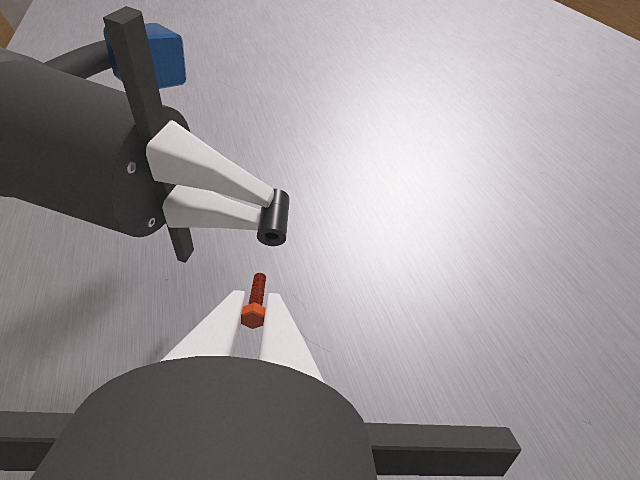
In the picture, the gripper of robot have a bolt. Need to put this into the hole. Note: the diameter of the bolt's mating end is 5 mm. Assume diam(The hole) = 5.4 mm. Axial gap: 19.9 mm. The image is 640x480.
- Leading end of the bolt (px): (260, 277)
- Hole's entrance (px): (271, 237)
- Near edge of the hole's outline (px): (272, 234)
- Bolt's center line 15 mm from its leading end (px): (255, 303)
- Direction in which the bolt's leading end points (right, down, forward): [-0.05, -0.54, 0.84]
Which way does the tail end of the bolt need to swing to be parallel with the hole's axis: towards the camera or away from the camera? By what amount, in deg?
21° away
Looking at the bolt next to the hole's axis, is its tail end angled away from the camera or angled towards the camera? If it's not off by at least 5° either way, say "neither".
Towards
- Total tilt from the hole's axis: 21°
